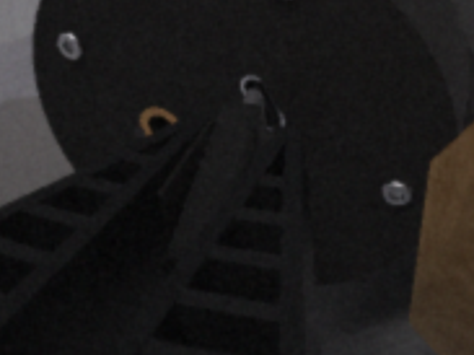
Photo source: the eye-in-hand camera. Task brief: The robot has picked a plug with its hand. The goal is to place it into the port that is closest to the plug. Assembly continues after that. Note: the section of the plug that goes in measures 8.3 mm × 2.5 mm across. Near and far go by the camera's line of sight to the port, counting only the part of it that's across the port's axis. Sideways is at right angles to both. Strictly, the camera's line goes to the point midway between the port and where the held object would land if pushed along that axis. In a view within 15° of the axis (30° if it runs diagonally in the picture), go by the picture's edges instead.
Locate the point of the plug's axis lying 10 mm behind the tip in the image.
(244, 149)
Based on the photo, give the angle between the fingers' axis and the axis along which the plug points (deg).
8
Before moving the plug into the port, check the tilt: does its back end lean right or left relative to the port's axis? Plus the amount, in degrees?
8 degrees right
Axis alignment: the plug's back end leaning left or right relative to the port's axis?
Right
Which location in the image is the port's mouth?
(262, 103)
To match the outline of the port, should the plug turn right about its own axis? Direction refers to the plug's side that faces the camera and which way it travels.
No
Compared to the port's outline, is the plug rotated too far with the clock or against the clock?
with
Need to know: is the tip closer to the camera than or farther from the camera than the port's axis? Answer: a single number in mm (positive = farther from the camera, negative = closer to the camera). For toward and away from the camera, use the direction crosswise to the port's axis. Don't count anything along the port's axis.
0.2
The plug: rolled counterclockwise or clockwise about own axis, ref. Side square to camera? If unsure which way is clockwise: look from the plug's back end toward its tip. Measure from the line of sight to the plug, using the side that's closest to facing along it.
Counterclockwise
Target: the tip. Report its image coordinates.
(256, 111)
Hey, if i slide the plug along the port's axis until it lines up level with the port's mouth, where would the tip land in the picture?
(261, 103)
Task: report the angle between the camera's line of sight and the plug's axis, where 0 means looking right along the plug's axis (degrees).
36
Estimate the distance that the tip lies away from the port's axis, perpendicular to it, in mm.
0.3
